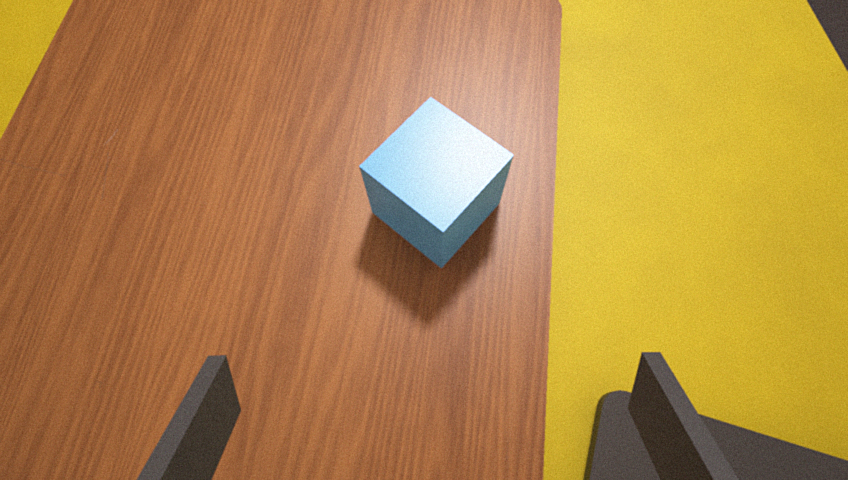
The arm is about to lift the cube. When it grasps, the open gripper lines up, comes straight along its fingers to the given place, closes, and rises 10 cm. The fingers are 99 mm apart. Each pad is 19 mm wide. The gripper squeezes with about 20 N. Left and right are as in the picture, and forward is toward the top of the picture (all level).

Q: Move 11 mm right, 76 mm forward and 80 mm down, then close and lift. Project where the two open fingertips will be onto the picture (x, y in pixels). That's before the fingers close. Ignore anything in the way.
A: (348, 227) and (565, 224)

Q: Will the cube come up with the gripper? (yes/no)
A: no

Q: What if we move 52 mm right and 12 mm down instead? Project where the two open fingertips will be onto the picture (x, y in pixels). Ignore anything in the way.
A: (442, 386) and (812, 383)

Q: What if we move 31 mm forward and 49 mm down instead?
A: (297, 307) and (568, 305)

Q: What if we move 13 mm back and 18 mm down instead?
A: (252, 439) and (615, 437)

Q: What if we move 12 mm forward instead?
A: (241, 336) and (626, 332)
